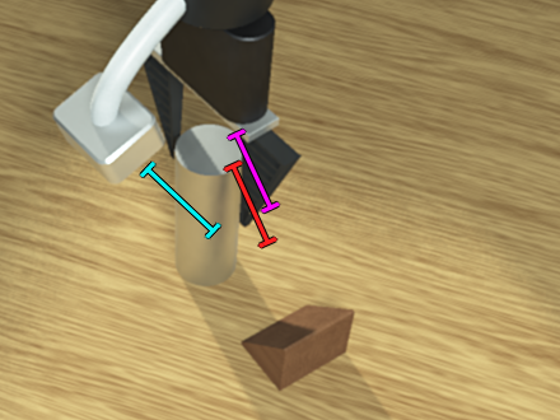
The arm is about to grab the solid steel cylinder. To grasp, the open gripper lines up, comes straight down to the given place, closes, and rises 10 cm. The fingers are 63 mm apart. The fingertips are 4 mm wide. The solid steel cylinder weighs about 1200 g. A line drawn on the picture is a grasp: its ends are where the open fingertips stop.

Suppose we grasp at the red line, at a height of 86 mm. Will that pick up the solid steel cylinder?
No.
